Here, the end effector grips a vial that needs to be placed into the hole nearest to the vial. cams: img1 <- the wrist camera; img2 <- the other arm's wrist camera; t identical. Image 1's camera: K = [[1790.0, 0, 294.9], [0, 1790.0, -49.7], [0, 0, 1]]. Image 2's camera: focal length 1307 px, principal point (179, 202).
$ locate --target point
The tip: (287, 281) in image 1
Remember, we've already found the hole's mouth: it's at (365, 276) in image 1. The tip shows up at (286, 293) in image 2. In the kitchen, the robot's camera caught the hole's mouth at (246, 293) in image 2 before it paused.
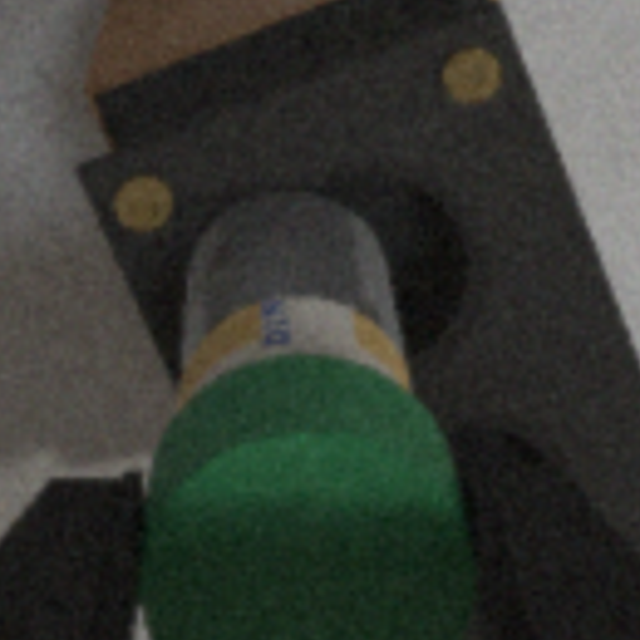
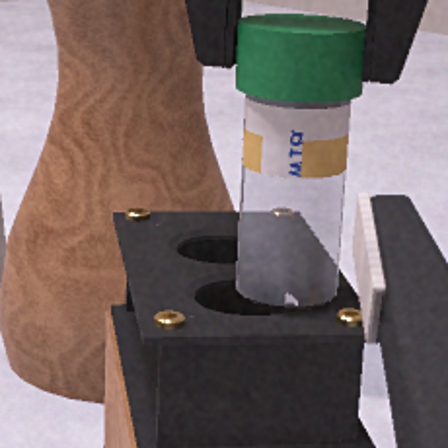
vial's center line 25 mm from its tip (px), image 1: (294, 394)
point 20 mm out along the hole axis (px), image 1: (380, 362)
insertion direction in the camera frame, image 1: [-0.03, -0.22, 0.97]
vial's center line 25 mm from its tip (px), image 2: (293, 174)
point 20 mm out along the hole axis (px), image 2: (251, 199)
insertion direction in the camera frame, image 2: [-0.03, 0.96, 0.28]
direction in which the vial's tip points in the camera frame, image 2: [-0.03, 0.96, 0.28]
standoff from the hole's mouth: 1.1 mm
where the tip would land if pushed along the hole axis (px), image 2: (285, 297)
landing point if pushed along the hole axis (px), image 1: (287, 277)
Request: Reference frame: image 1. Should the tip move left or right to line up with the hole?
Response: right
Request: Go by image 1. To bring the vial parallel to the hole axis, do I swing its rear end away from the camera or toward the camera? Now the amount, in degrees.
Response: 0.0°
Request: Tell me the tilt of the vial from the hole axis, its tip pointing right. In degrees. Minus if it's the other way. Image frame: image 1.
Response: 0.0
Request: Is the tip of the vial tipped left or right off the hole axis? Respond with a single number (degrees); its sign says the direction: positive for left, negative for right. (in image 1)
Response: 0.0
